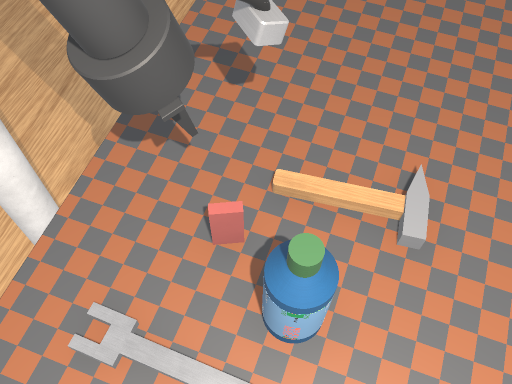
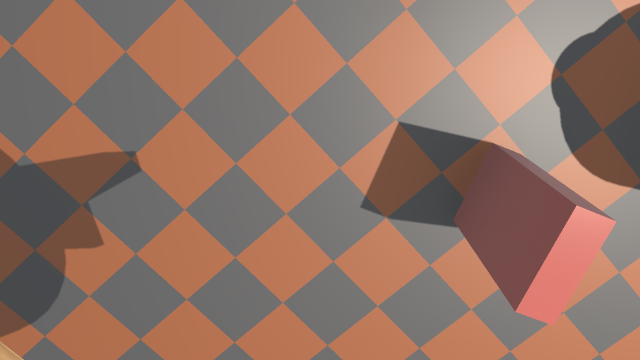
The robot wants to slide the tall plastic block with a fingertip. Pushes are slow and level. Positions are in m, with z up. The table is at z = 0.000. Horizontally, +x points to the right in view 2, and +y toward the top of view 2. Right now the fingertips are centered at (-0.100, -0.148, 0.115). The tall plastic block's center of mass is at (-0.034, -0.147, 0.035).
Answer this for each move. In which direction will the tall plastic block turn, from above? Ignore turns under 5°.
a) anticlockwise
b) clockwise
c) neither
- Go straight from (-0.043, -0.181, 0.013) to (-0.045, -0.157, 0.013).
b
